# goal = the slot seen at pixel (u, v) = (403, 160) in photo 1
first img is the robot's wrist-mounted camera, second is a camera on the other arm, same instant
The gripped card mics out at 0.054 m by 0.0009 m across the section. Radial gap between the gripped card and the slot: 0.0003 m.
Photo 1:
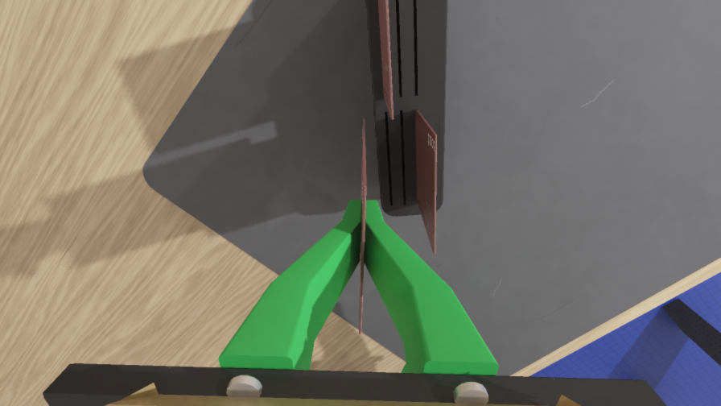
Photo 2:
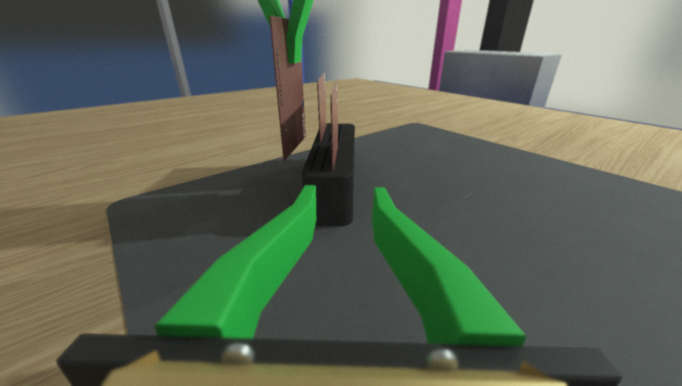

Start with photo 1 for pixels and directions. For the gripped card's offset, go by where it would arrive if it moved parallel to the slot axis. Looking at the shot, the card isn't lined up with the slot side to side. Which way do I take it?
Right
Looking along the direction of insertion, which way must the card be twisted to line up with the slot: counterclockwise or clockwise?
counterclockwise
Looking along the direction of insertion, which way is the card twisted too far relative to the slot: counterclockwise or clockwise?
clockwise
